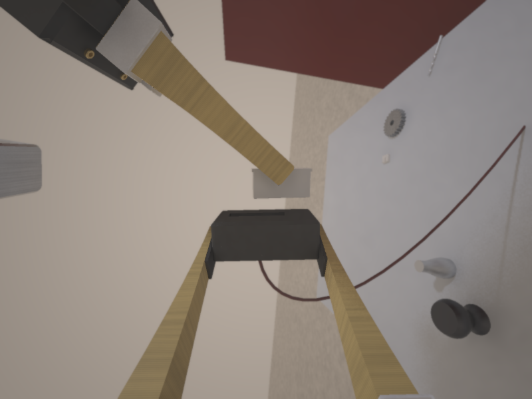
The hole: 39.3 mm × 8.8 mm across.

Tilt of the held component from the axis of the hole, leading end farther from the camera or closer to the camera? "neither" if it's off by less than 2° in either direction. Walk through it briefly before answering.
If it were straight, the held component would be seen about 80° from end-on
It's seen about 80° from end-on
Its rear end leans 80 - 80 = 0°
=> neither

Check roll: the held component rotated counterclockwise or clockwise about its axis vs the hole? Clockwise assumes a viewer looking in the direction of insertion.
counterclockwise

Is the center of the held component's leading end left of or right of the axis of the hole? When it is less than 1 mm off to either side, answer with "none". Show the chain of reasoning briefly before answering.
Leading end at [281, 196], hole at [257, 214]
Gap along the axis ≈ 11.5 mm
Pushed straight in, it lands at [281, 212]
Its miss has a component of 23.9 px right
Scale that way ≈ 1.43 px/mm
Offset = 23.9 / 1.43 = 16.7 mm
=> right

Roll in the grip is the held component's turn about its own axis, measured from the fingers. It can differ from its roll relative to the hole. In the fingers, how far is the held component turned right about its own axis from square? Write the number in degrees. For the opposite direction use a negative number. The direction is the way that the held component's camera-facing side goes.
3
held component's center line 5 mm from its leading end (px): [281, 189]
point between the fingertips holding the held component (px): [284, 175]
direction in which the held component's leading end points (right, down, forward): [0.00, 0.98, 0.19]
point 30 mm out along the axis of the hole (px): [256, 170]
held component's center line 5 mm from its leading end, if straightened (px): [280, 189]
